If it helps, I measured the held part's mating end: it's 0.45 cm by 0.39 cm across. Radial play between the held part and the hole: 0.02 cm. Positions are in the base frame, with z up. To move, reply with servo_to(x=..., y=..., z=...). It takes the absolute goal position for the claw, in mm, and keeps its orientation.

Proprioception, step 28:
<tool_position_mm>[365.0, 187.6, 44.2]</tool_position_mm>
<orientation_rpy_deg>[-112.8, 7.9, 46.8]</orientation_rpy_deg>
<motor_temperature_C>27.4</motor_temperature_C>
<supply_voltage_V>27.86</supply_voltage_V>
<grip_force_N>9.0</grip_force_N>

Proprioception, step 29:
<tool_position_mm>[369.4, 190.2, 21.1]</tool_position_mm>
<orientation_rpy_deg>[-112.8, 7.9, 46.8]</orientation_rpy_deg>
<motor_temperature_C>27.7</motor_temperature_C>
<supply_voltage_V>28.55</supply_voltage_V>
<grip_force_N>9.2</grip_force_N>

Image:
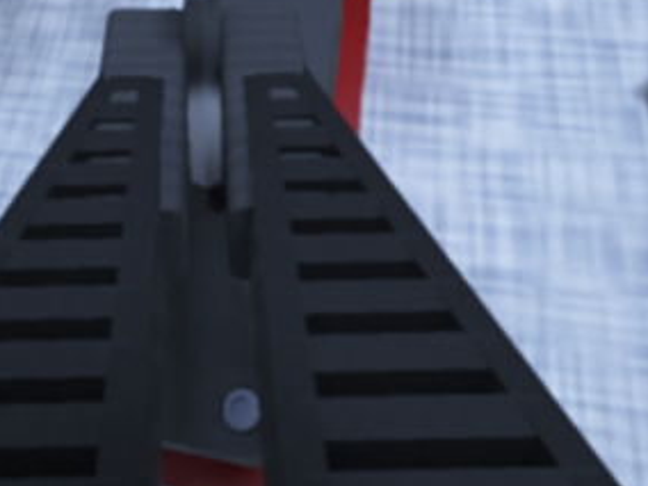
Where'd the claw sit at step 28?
[365.0, 187.6, 44.2]
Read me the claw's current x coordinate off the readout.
369.4 mm
